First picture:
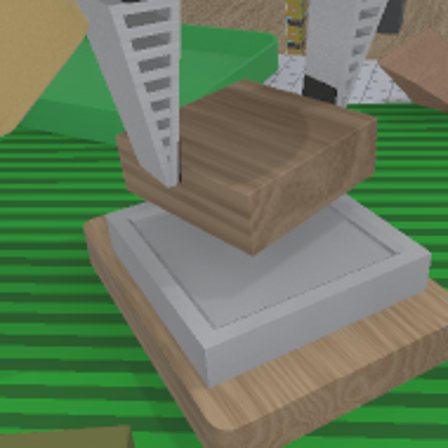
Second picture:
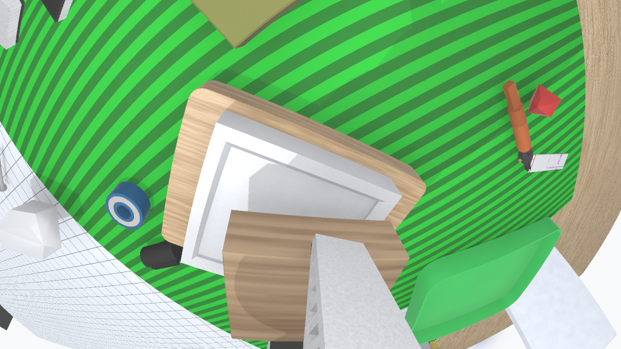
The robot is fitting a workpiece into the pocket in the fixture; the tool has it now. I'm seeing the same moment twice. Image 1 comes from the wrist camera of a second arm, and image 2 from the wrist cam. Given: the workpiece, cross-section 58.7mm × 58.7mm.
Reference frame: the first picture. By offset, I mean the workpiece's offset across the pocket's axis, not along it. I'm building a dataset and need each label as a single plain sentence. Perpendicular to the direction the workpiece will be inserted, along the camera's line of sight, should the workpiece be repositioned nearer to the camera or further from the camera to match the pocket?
It should be repositioned nearer to the camera.
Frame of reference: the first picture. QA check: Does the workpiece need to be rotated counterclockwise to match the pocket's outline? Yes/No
No
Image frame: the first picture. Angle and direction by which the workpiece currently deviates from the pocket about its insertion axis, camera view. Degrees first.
16° counterclockwise
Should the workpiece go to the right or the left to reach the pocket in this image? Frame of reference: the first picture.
The right
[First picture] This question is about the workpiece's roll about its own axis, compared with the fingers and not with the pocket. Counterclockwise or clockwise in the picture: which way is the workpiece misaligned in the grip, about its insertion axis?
counterclockwise
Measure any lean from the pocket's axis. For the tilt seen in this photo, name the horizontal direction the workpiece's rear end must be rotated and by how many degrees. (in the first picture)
Right, 2°
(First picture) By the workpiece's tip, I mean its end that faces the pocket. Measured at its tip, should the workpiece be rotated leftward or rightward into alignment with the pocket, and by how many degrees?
Leftward, 2°
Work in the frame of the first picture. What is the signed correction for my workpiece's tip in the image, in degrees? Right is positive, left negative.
-2°
